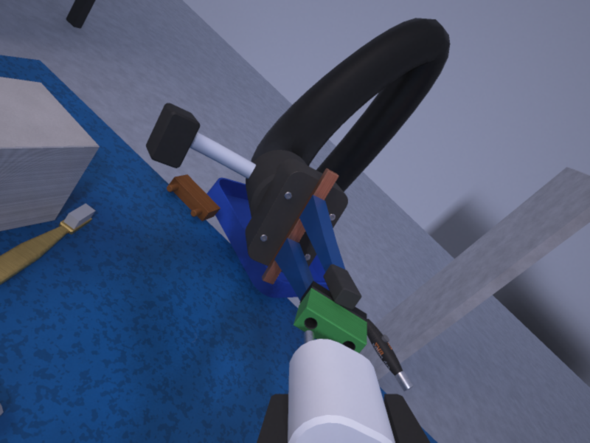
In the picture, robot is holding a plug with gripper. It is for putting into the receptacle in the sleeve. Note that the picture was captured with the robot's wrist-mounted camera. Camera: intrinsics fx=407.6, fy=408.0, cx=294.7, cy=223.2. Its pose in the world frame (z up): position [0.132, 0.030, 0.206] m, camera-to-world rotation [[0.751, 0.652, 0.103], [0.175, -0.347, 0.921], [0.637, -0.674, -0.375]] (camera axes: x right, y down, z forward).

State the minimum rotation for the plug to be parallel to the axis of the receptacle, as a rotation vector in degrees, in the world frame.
[7, 0, -6]
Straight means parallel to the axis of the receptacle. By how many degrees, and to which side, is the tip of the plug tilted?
9.0° to the left
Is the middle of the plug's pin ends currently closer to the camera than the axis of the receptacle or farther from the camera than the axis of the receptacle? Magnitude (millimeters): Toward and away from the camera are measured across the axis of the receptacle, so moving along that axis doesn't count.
closer, 0.2 mm
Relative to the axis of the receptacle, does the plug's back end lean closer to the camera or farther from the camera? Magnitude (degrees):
closer, 2.1°
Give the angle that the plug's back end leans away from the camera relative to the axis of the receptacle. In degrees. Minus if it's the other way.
-2.1
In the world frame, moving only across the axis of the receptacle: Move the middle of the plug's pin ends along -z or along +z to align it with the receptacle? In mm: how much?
-z, 0.2 mm
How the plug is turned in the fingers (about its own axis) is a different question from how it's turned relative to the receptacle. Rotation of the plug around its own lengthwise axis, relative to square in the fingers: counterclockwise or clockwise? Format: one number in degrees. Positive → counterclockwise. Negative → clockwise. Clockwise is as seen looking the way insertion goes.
-31.0
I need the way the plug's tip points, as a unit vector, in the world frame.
[-0.11, 0.98, -0.15]
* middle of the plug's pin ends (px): (328, 344)
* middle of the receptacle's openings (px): (329, 335)
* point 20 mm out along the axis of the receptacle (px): (325, 365)
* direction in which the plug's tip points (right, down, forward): [0.00, -0.31, 0.95]
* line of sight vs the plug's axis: 35.0°
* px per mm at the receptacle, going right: 2.4
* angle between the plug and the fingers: 0.0°
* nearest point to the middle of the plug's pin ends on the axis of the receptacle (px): (328, 345)
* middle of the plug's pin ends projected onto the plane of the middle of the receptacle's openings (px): (330, 334)
